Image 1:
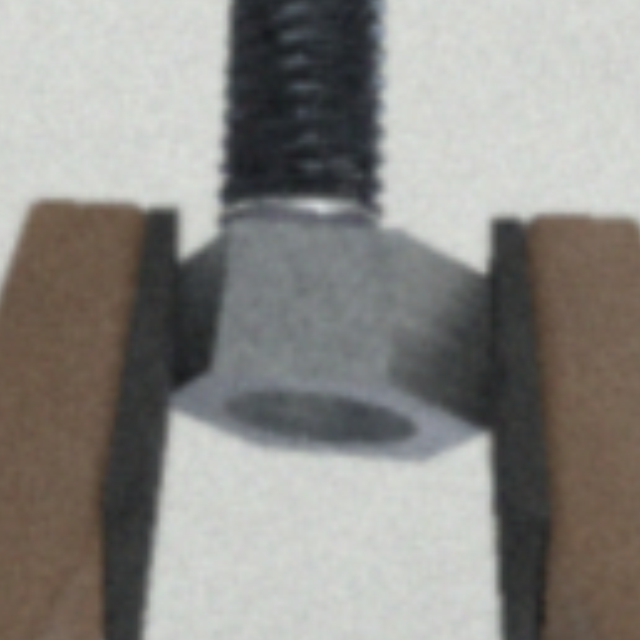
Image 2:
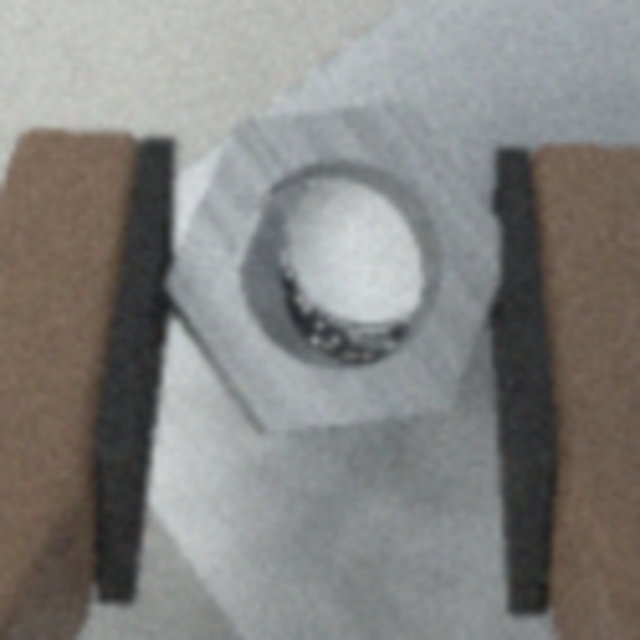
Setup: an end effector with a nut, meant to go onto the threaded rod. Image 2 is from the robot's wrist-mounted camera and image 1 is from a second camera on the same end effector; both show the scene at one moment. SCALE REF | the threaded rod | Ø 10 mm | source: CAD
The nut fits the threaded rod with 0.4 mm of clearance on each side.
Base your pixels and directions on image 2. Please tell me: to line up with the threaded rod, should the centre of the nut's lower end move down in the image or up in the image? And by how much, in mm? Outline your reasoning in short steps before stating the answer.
Leading end at [325, 276], threaded rod at [369, 240]
Gap along the axis ≈ 2.7 mm
Pushed straight on, it lands at [325, 280]
Its miss has a component of 39.9 px down in the image
Scale that way ≈ 18.12 px/mm
Offset = 39.9 / 18.12 = 2.2 mm
Answer: Up, 2.2 mm

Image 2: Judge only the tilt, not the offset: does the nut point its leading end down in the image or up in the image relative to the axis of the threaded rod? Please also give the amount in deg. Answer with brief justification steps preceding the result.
Leading end at [325, 276]
10 mm back along its center line: [344, 261]
If it were straight, that would be at [325, 260]
The difference has a component of 0.8 px down in the image
At about 19.75 px/mm, that's 0.8 / 19.75 = 0.0 mm
Its back end leans asin(0.0 / 10) = 0° that way
Answer: 0 degrees

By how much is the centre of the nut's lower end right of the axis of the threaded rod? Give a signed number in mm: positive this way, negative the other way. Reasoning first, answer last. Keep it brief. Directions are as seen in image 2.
Leading end at [325, 276], threaded rod at [369, 240]
Gap along the axis ≈ 2.7 mm
Pushed straight on, it lands at [325, 280]
Its miss has a component of 43.8 px left
Scale that way ≈ 17.69 px/mm
Offset = 43.8 / 17.69 = 2.5 mm
Answer: -2.5

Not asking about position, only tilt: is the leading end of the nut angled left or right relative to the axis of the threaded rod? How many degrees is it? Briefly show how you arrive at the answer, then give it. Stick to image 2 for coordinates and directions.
Leading end at [325, 276]
10 mm back along its center line: [344, 261]
If it were straight, that would be at [325, 260]
The difference has a component of 18.8 px right
At about 19.28 px/mm, that's 18.8 / 19.28 = 1.0 mm
Its back end leans asin(1.0 / 10) = 6° that way, so its leading end points left
Answer: Left, 6 degrees
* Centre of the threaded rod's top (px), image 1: [299, 233]
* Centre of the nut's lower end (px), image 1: [340, 268]
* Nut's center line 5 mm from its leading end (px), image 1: [329, 355]
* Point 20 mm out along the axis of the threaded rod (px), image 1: [286, 593]
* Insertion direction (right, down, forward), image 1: [0.02, -0.87, 0.49]
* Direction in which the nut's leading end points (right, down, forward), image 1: [0.12, -0.86, 0.49]
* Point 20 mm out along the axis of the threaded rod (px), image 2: [375, 202]
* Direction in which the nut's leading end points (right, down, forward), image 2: [-0.12, 0.31, 0.94]
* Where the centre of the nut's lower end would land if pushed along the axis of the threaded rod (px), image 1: [341, 222]

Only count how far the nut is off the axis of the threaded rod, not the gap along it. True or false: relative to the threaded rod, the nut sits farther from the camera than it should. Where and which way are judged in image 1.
False

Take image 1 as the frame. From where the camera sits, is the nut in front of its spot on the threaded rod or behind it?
in front
